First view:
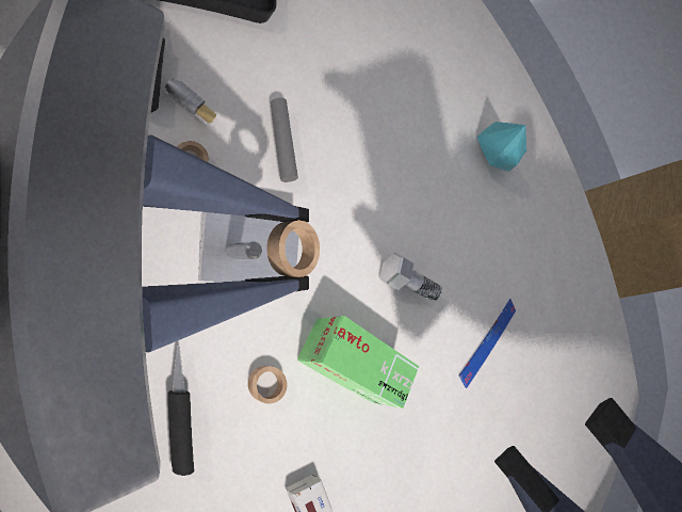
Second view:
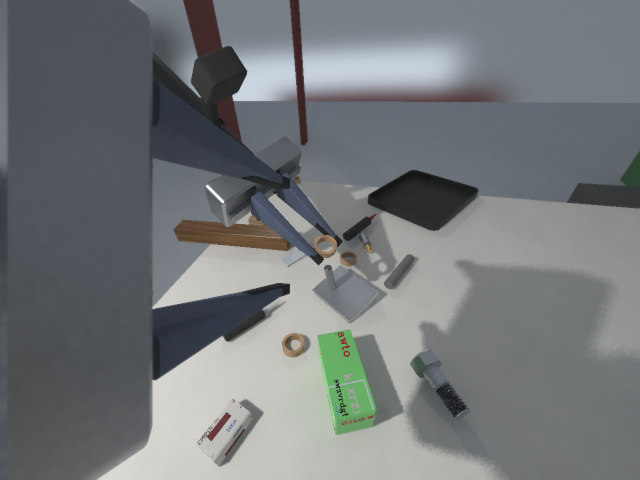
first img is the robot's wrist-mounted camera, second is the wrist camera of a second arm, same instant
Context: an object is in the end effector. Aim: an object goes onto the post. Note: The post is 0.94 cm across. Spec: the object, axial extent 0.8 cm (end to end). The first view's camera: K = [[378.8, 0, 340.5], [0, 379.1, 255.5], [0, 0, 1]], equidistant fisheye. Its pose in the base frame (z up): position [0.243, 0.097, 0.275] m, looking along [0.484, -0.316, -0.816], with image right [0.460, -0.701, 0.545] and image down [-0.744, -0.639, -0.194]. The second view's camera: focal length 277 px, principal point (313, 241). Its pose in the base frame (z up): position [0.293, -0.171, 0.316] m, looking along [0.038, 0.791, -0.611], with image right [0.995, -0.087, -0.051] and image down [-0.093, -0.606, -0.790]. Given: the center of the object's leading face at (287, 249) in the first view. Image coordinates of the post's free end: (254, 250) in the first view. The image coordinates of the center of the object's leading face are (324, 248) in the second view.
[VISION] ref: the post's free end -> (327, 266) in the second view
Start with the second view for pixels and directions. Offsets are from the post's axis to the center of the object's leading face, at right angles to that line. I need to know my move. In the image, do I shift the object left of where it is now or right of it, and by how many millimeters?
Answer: Left of it, 2 mm
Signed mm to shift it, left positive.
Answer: 2 mm
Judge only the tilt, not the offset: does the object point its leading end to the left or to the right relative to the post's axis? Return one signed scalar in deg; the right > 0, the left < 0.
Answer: -10.5
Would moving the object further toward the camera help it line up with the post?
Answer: No
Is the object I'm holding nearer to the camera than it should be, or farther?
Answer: It's nearer than it should be.
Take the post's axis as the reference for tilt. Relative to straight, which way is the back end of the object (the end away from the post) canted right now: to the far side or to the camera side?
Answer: Camera side
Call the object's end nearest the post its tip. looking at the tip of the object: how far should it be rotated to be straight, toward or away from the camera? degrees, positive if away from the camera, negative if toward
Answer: -13.6°
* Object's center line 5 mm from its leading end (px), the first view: (295, 248)
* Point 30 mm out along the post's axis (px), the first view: (276, 249)
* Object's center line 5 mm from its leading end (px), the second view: (325, 245)
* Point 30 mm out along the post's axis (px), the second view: (323, 249)
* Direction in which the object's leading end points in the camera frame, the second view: [-0.02, 0.55, 0.84]
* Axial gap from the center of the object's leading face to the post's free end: 34 mm
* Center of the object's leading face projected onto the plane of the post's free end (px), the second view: (329, 268)
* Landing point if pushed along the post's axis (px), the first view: (260, 250)
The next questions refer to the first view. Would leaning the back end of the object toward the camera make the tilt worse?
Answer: No
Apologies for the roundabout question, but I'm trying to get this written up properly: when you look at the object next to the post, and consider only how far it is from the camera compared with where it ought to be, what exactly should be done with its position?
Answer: Move it closer to the camera
